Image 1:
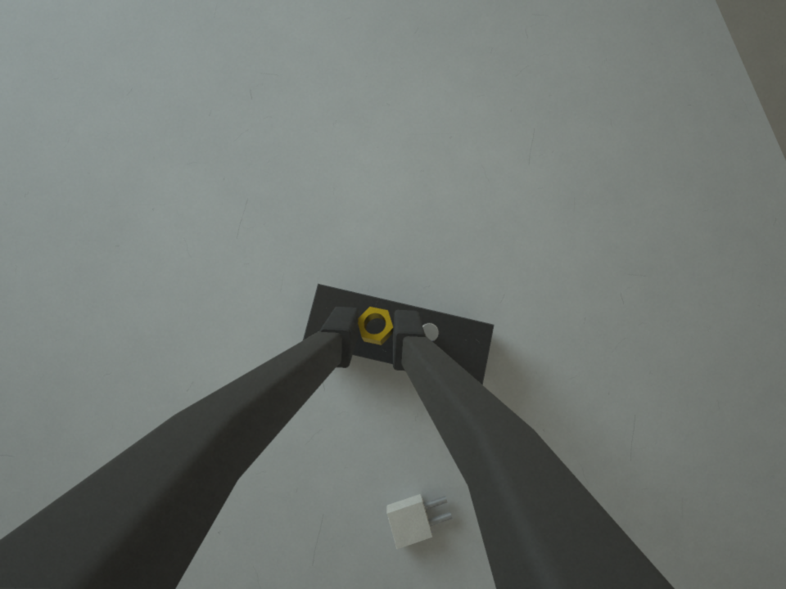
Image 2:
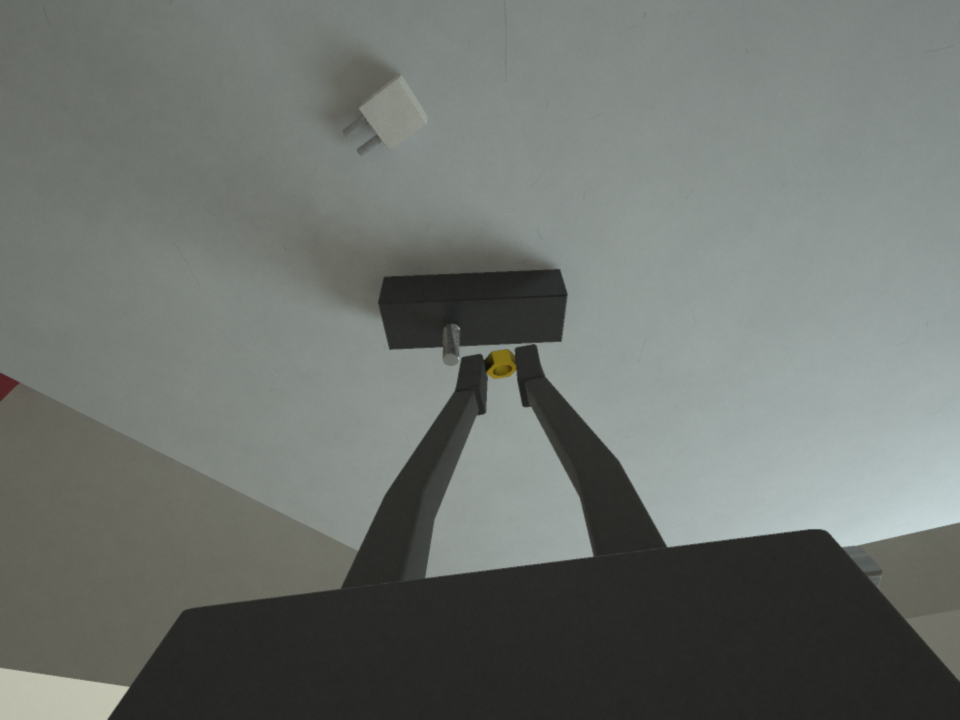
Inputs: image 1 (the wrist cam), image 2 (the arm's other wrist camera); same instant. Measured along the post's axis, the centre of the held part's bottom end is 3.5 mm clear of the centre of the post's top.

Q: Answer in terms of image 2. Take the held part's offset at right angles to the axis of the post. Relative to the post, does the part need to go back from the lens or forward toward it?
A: Back from the lens, 4 mm.
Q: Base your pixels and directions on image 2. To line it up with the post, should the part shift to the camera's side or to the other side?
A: the other side
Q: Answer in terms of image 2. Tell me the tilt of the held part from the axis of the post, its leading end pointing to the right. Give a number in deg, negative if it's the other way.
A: -8
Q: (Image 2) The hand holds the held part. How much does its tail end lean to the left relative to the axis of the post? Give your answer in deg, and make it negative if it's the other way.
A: -8
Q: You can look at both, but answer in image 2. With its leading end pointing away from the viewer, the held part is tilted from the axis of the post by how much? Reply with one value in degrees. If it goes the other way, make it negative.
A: -13
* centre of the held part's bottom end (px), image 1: (376, 328)
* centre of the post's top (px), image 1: (429, 332)
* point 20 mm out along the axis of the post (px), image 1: (436, 330)
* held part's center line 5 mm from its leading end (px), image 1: (375, 324)
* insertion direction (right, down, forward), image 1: [-0.04, 0.14, 0.99]
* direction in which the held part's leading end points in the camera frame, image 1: [0.05, 0.37, 0.93]
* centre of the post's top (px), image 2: (450, 360)
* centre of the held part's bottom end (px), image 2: (499, 357)
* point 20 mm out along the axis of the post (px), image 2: (450, 392)
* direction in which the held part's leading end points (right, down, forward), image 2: [-0.19, -0.82, 0.54]
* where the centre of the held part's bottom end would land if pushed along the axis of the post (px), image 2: (498, 352)
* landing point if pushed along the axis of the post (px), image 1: (376, 328)
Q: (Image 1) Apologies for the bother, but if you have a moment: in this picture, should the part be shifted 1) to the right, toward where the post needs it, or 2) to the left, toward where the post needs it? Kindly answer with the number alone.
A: 1
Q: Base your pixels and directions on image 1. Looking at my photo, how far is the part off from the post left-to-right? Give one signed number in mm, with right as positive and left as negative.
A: -22 mm
